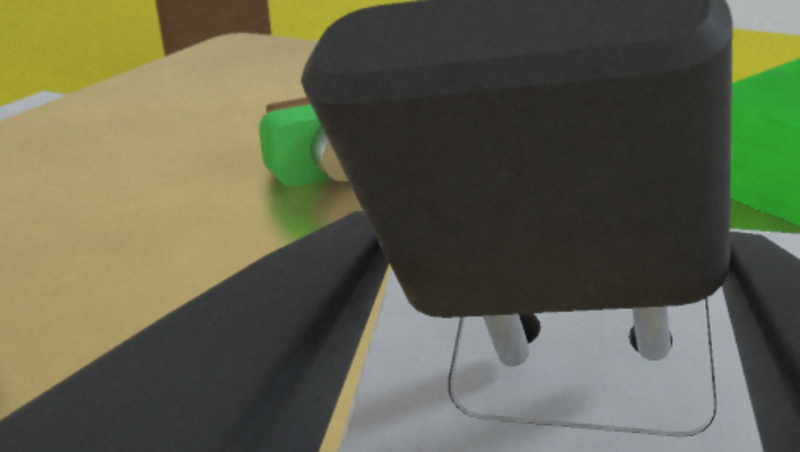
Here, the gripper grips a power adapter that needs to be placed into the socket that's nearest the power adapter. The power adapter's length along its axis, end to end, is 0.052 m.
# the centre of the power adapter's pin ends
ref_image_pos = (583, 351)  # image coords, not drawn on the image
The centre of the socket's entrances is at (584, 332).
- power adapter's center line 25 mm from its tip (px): (554, 229)
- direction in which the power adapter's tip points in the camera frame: [0.17, 0.71, 0.69]
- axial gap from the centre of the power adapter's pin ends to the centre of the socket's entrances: 3.7 mm
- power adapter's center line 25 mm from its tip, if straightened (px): (597, 229)
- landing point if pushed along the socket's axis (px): (581, 366)
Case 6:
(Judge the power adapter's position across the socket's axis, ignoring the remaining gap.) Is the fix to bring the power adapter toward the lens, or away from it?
Away from the lens, 5.5 mm.
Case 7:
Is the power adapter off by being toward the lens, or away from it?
Toward the lens, 5.5 mm.
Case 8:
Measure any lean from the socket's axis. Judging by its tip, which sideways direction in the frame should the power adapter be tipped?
Left
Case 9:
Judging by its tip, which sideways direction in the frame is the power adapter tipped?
Right
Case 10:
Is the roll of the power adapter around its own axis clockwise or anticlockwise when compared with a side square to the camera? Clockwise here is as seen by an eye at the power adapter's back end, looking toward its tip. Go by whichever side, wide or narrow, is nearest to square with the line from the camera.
clockwise
